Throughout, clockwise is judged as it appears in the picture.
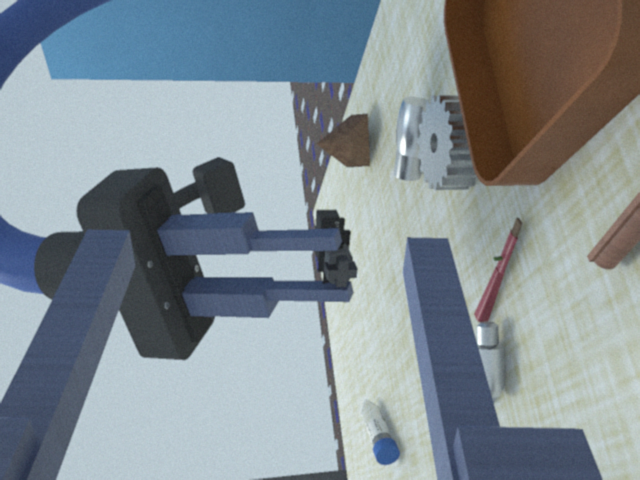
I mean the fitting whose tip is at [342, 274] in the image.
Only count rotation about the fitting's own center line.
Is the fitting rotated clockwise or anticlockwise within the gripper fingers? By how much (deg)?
Clockwise, 16°
